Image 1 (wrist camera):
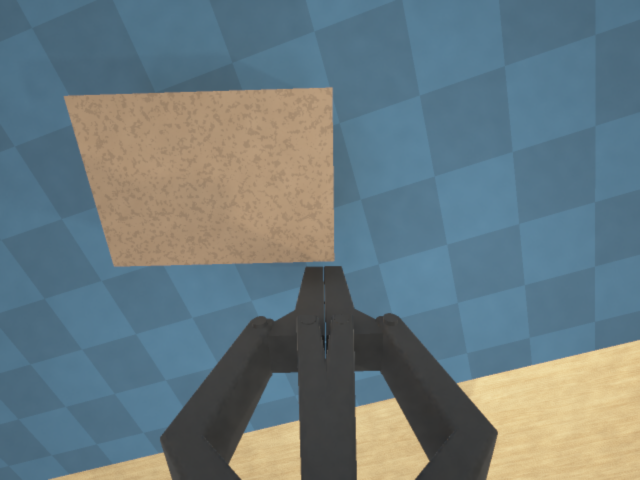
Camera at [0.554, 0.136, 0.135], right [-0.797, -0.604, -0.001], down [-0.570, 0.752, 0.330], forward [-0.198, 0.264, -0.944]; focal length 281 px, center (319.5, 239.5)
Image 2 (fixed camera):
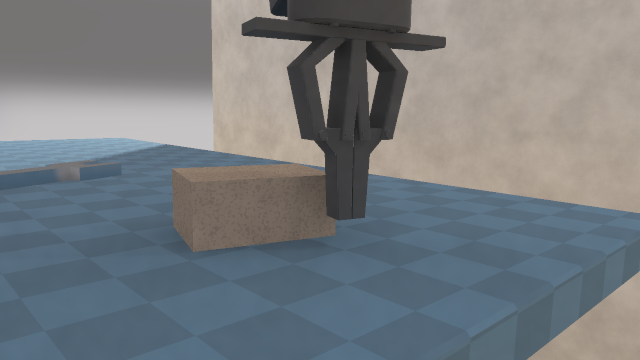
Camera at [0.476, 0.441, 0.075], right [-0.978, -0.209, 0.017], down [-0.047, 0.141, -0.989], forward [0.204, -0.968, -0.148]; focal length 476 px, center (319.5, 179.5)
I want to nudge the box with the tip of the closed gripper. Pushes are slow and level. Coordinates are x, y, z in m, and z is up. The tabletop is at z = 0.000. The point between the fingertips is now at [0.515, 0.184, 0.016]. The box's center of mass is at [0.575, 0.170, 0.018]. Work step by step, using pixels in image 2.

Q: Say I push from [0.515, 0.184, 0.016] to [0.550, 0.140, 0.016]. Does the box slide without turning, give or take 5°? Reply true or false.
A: Center of mass: [252, 201]
Path: [345, 216] to [303, 198]
Looking along the push, its line passes 0.038 m right of the center of mass.
Pushing on the right turns it counterclockwise.
Answer: false
